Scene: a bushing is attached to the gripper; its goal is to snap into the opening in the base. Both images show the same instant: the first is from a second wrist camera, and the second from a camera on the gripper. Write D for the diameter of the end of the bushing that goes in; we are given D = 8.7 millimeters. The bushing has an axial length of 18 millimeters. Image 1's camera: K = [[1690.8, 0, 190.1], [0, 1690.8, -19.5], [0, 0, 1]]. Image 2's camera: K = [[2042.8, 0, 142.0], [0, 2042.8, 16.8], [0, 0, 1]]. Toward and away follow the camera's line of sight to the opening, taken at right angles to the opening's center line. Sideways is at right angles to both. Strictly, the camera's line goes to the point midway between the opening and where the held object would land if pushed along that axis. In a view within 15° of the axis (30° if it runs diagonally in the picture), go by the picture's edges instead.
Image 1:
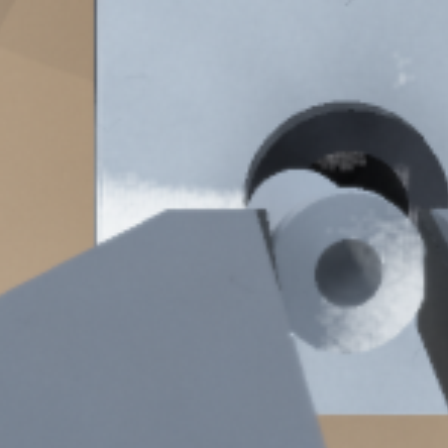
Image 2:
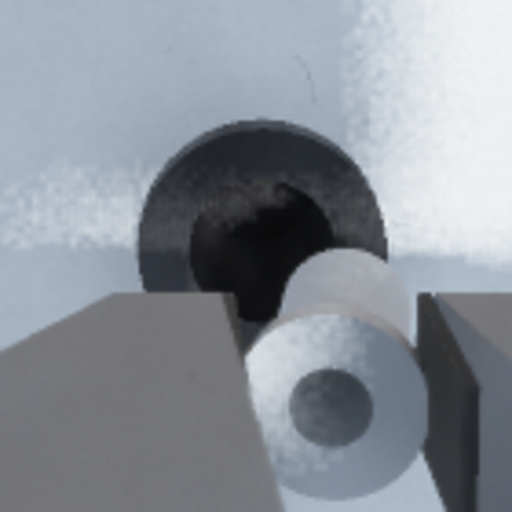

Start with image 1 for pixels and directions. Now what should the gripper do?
Swing the bushing's tail end 7° left, pivoting on its tip. Shift the bushing 4.5 mm right and 3.7 mm away from the camera. Then push it straight in.
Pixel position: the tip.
[296, 221]
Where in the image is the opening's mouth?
[348, 210]
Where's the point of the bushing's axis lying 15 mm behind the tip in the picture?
[339, 263]
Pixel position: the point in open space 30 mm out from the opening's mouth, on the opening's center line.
[403, 323]
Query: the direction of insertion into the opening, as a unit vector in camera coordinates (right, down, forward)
[-0.04, -0.13, 0.99]
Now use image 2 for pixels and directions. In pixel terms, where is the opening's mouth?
[262, 251]
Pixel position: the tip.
[346, 309]
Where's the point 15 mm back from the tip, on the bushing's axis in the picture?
[333, 389]
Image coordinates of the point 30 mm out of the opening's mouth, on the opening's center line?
[273, 377]
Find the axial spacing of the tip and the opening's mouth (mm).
9.3 mm
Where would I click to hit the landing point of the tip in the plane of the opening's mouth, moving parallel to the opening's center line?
[338, 274]
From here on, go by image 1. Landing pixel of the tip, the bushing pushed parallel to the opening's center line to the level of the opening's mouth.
[286, 192]
